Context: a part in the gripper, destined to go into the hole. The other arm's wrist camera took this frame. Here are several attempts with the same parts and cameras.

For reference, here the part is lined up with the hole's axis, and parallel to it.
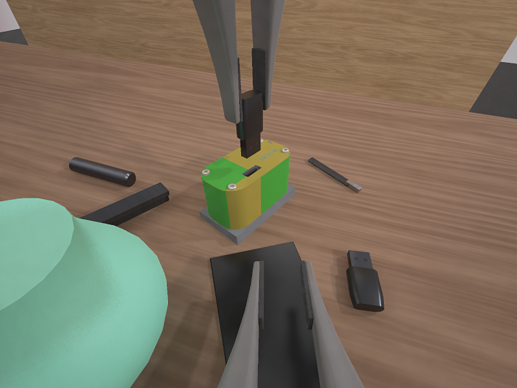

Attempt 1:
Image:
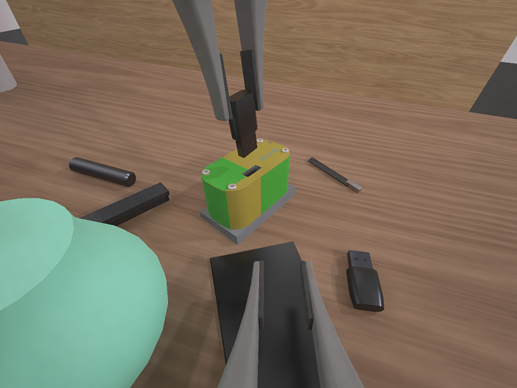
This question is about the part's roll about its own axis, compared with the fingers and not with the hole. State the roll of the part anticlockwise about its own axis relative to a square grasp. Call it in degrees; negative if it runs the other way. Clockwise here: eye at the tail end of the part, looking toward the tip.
6
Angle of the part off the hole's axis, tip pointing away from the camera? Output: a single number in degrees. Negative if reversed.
3
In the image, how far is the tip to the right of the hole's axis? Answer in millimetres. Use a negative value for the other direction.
-1.7
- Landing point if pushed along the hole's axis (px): (248, 169)
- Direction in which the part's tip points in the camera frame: [0.10, 0.73, 0.68]

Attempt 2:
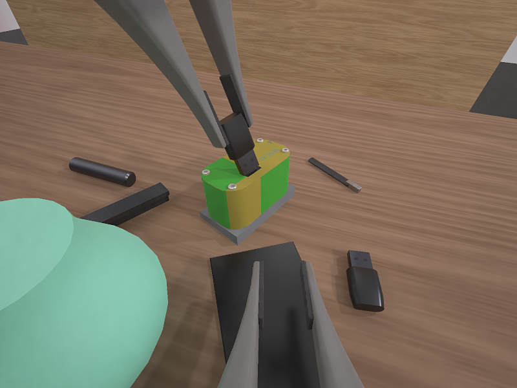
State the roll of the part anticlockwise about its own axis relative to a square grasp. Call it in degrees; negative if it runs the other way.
-12
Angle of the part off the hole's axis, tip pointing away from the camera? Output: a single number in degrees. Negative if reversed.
-3
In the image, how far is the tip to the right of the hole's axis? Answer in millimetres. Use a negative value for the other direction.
-1.2
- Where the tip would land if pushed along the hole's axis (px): (249, 172)
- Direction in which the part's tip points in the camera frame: [0.32, 0.75, 0.58]

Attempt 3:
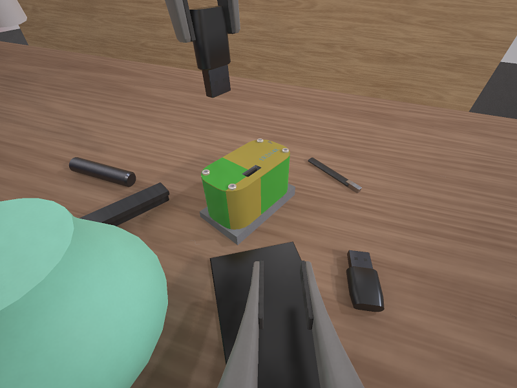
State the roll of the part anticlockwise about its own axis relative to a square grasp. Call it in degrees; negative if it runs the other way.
14
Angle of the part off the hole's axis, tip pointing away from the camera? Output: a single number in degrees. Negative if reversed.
0
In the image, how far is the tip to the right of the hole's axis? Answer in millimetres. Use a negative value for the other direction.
-14.0
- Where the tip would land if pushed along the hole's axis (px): (228, 174)
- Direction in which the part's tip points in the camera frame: [0.05, 0.77, 0.64]

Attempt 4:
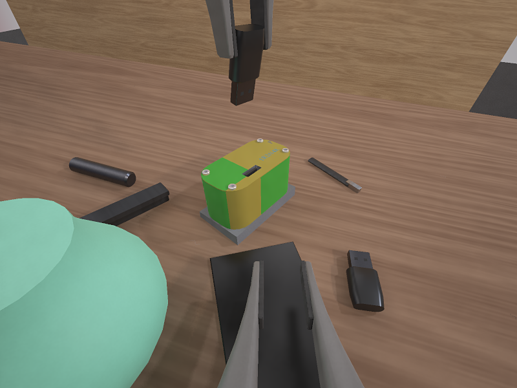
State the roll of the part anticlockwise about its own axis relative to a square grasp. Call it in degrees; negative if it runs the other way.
0
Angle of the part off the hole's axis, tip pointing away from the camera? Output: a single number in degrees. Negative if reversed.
8
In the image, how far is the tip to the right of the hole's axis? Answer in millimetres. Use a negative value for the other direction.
-3.5
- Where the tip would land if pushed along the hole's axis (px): (245, 167)
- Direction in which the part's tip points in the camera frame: [-0.14, 0.67, 0.73]

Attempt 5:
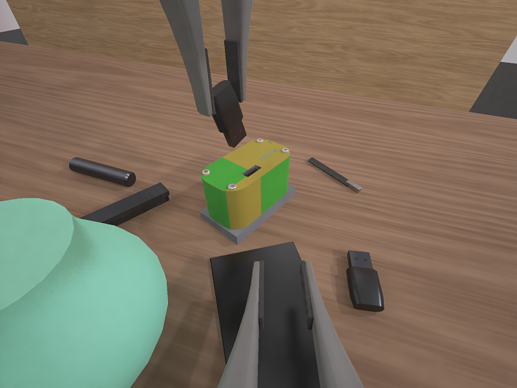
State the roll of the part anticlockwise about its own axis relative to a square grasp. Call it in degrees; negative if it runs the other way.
0
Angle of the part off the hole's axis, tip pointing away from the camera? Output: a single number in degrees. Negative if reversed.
11
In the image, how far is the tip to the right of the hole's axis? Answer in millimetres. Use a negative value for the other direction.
-7.1
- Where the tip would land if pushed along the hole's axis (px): (239, 164)
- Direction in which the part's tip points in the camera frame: [0.23, 0.60, 0.76]

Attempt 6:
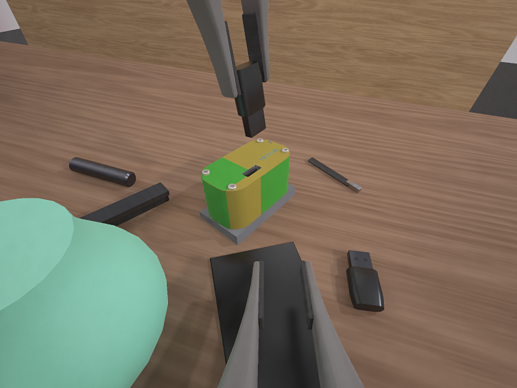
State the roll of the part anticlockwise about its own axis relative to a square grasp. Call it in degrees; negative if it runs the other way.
0
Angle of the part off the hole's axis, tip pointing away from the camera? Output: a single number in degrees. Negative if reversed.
-1
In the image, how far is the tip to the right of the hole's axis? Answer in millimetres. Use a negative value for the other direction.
3.1
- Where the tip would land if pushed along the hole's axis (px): (257, 172)
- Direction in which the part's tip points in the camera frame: [0.16, 0.77, 0.62]

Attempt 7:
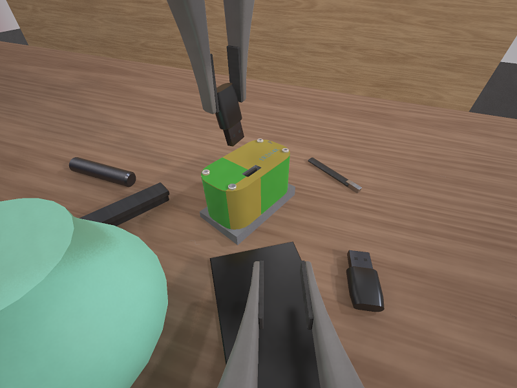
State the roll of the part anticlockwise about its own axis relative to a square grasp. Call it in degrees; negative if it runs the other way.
6
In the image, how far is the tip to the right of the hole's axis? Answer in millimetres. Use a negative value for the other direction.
-8.3
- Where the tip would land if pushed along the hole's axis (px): (237, 156)
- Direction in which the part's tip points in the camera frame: [0.18, 0.75, 0.64]
